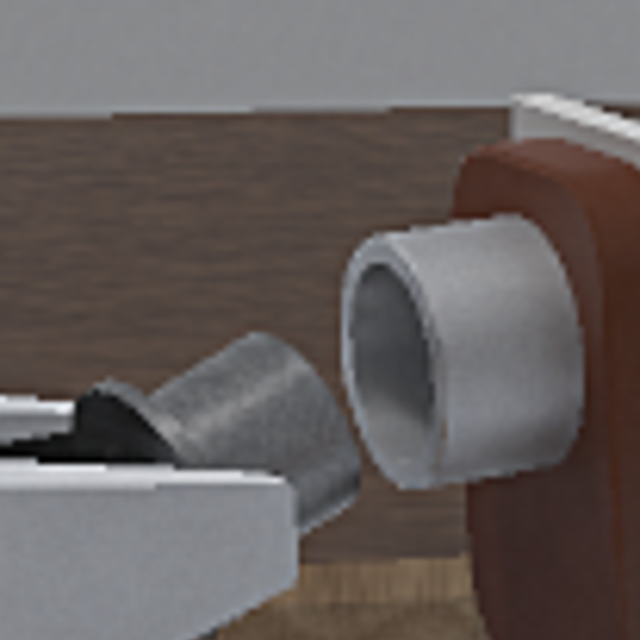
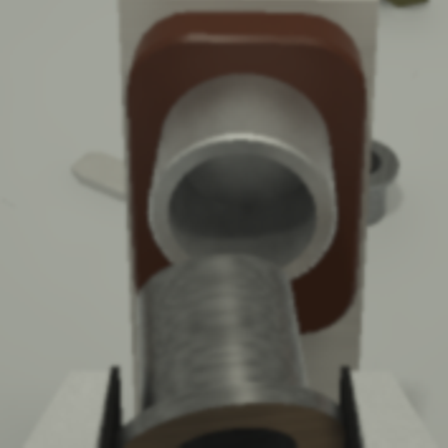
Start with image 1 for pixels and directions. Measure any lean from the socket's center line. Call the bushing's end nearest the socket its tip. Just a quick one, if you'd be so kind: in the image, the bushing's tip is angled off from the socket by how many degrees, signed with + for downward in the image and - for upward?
-20°
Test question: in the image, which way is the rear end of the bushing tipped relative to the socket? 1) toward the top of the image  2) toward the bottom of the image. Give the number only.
2
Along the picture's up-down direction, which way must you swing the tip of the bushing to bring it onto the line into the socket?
Downward
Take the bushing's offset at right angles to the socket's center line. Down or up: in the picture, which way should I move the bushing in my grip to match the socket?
up
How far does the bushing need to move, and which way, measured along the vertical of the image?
4.2 mm toward the top
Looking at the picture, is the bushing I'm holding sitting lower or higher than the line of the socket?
lower
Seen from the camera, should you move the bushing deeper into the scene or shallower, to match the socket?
Shallower
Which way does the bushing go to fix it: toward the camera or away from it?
Toward the camera, 4.6 mm.
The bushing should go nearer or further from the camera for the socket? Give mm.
Nearer, 4.6 mm.
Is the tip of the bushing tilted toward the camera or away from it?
away
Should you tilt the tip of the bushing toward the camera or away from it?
toward
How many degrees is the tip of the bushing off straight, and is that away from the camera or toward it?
4°, away from the camera
